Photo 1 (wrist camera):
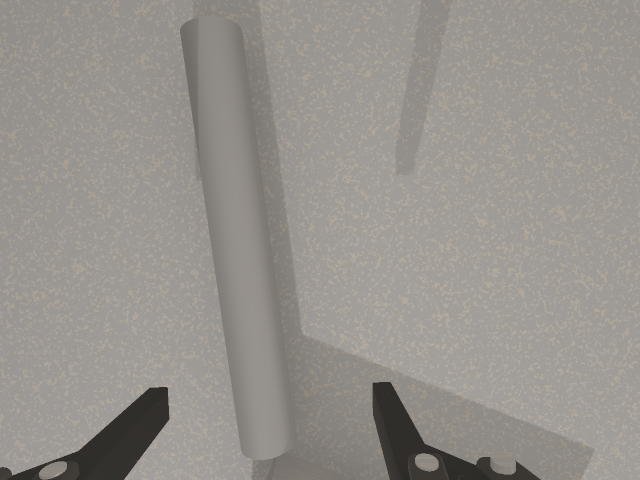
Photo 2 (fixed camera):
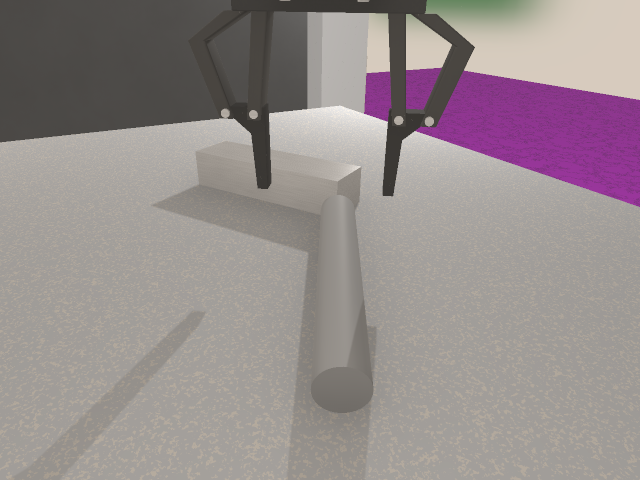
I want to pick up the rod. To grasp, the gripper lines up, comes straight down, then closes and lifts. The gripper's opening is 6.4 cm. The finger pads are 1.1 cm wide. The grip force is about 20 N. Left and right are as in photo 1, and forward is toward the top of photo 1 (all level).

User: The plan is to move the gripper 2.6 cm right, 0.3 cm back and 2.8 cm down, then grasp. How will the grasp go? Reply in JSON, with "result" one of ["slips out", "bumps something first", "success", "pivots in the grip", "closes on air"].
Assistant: {"result": "bumps something first"}
